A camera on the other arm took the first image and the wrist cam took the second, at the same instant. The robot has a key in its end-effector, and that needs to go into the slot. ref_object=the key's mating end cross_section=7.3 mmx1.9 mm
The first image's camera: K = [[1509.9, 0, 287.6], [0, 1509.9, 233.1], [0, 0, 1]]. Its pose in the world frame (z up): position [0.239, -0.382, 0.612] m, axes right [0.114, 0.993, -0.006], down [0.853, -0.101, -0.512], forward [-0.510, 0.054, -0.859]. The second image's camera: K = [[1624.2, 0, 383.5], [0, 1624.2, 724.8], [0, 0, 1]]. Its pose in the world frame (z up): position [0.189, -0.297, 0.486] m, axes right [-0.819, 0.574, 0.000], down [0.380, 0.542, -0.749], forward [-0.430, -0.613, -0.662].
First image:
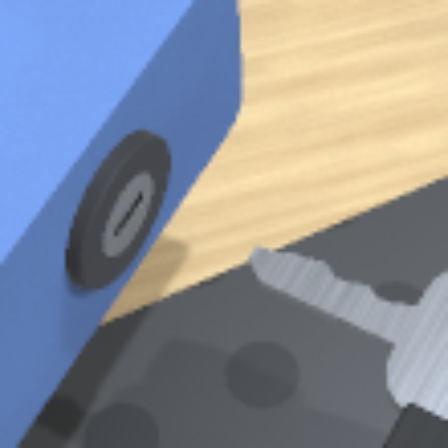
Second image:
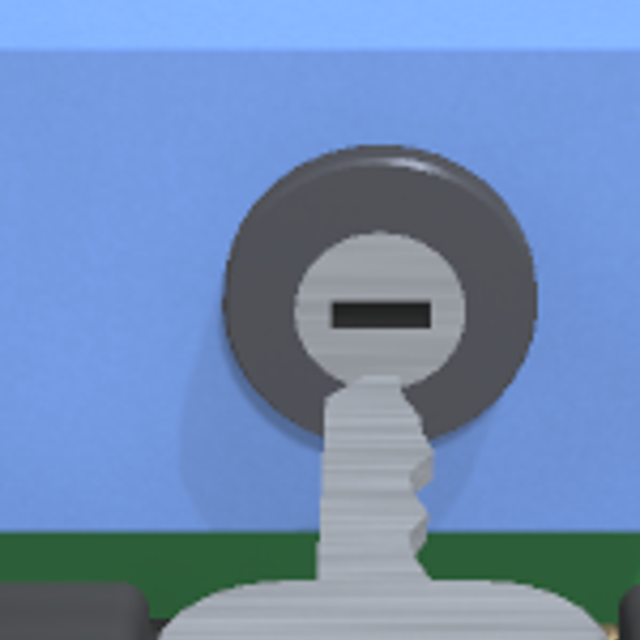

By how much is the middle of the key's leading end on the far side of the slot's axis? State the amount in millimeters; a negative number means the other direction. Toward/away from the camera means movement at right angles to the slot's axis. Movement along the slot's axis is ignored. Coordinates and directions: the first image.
-4.7
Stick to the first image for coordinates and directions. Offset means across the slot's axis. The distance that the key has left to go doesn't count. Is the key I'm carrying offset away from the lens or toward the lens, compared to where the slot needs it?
It's offset toward the lens.
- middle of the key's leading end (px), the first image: (252, 254)
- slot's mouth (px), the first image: (128, 215)
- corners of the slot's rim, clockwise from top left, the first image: (141, 190), (143, 199), (115, 239), (113, 231)
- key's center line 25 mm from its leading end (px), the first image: (415, 329)
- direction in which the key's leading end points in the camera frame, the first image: [-0.88, -0.40, 0.26]
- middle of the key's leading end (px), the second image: (382, 388)
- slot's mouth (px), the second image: (380, 313)
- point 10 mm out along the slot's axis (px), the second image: (380, 378)
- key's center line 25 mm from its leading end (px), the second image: (383, 614)
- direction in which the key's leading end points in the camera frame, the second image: [0.00, -0.65, 0.76]
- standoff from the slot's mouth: 20.7 mm
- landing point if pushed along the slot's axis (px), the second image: (382, 250)
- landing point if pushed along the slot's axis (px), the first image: (125, 194)
